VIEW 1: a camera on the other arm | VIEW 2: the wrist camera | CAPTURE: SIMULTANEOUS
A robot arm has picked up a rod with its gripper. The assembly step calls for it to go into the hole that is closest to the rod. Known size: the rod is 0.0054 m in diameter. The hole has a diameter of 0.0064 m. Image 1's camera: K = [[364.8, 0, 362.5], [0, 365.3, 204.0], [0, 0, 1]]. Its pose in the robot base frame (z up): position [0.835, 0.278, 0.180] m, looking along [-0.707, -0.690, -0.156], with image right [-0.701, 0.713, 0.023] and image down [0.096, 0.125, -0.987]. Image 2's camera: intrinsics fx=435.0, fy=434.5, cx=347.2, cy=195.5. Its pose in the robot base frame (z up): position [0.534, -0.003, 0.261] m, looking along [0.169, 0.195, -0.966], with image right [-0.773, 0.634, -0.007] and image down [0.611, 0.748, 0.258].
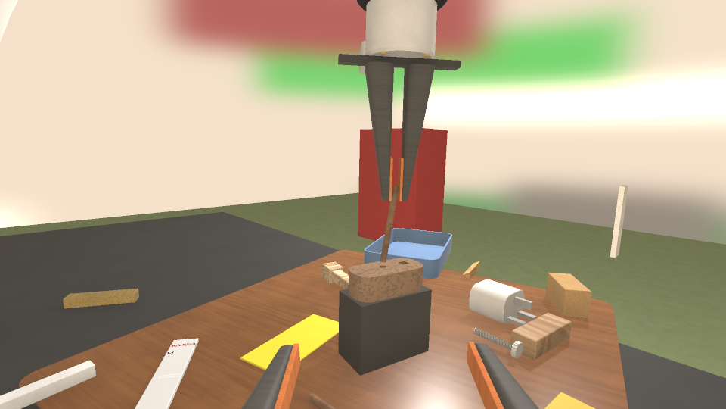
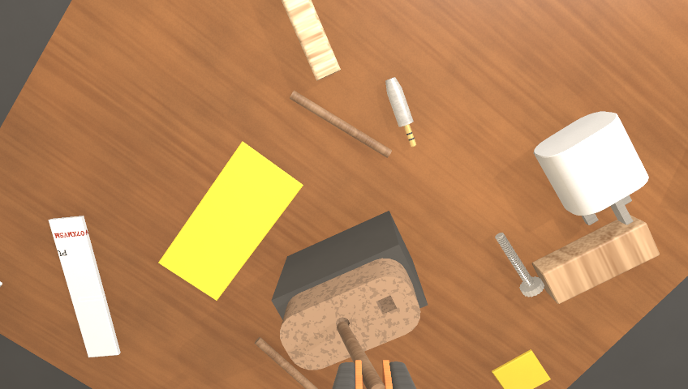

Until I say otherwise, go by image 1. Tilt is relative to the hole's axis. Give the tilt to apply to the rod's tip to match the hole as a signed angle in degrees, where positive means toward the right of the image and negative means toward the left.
+8°
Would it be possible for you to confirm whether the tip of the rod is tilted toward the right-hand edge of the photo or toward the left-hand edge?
It is tilted toward the left-hand edge.
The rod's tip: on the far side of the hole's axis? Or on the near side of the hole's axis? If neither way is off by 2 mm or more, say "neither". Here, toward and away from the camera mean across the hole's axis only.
neither
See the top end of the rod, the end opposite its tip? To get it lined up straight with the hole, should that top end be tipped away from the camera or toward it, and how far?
Toward the camera, 16 degrees.
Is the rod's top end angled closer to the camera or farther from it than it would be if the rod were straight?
It's angled farther from the camera.
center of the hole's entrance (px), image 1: x=382, y=266
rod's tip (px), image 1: x=383, y=262
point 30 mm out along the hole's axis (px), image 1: x=384, y=232
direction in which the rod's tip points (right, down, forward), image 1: [-0.18, 0.98, -0.12]
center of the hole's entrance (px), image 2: x=342, y=323
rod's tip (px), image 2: x=342, y=327
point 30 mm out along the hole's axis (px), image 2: x=341, y=363
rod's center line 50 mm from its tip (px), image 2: x=366, y=370
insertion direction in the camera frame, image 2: [0.01, -0.26, 0.97]
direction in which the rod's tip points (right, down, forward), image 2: [-0.18, 0.00, 0.98]
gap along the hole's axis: 4.0 mm
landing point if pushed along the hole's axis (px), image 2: x=342, y=322
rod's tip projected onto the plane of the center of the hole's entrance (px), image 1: x=382, y=266
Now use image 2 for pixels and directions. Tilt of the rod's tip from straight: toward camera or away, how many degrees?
Away, 15°
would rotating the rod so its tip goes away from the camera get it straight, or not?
no
